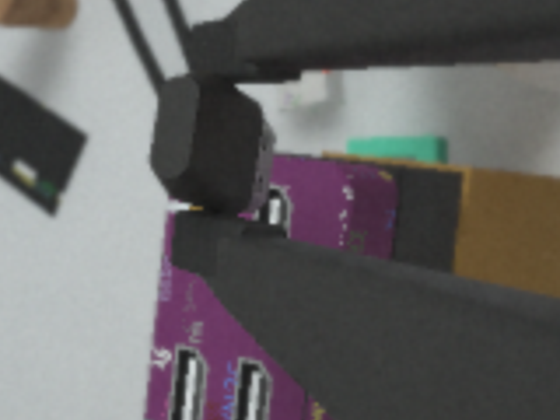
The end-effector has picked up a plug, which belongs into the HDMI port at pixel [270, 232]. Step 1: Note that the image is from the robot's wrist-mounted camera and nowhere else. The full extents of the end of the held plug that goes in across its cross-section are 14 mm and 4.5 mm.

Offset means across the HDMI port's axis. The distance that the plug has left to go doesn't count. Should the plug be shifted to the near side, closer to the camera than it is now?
No

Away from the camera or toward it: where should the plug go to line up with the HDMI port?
Away from it

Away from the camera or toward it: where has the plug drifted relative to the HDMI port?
Toward it

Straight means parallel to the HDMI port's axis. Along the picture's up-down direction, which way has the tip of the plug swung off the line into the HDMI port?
Downward

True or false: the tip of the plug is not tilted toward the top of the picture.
True

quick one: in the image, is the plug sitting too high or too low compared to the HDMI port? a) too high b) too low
a
